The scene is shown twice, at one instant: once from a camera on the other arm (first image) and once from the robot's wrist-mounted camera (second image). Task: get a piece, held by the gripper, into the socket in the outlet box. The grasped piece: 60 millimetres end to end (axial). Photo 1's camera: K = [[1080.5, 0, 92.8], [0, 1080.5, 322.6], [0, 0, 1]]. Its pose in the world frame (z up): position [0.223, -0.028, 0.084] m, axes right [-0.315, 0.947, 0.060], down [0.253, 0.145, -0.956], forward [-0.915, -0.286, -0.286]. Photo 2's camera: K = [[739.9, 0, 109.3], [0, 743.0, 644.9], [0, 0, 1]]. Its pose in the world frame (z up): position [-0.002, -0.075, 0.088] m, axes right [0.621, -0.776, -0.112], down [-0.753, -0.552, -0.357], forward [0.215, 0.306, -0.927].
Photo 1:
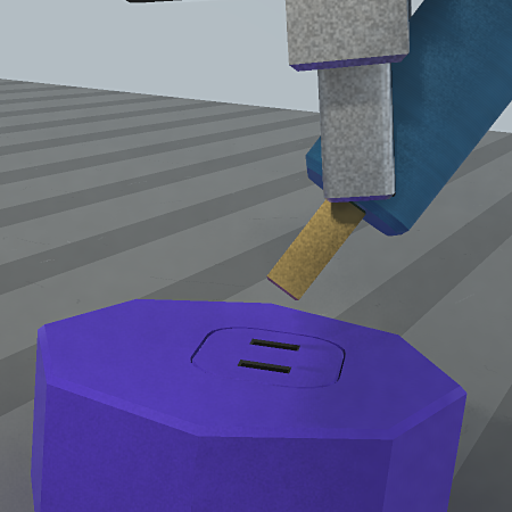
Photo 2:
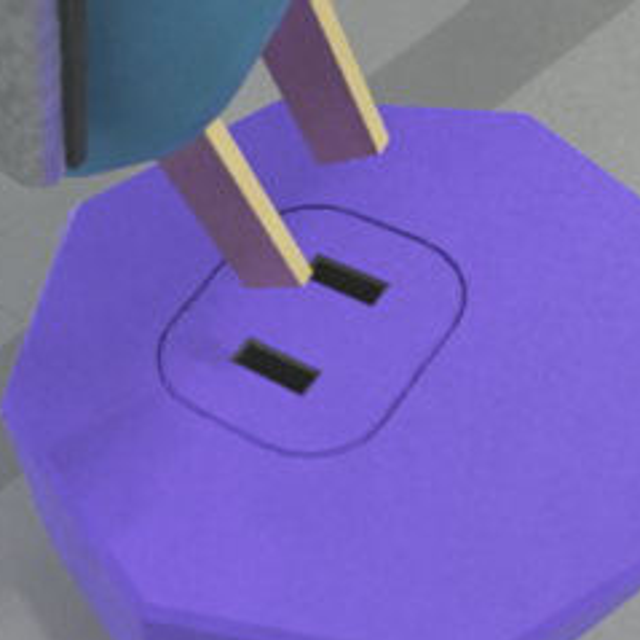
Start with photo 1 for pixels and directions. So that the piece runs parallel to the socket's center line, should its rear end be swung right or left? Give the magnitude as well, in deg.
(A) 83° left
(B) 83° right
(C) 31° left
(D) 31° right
C
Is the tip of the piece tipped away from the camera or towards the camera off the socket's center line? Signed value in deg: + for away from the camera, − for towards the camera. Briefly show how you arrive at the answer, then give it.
If it were straight, the piece would be seen about 76° from end-on
It's seen about 88° from end-on
Its rear end leans 88 - 76 = 12° away from the camera, so its tip points towards the camera
Final answer: -12
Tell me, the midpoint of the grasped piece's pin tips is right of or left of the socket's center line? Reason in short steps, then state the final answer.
Tip at [282, 289], socket at [269, 355]
Gap along the axis ≈ 11.4 mm
Pushed straight in, it lands at [275, 355]
Its miss has a component of 5.3 px right
Scale that way ≈ 6.07 px/mm
Offset = 5.3 / 6.07 = 0.9 mm
Final answer: right
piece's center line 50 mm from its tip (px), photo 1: [479, 36]
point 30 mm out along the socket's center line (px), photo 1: [290, 176]
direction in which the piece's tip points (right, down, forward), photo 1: [-0.59, 0.79, 0.16]
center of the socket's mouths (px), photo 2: [310, 321]
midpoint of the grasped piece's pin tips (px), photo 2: [317, 219]
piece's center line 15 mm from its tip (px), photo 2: [225, 56]
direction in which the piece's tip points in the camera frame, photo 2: [0.63, 0.38, 0.68]
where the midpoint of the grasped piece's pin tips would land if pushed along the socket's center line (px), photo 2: [300, 322]
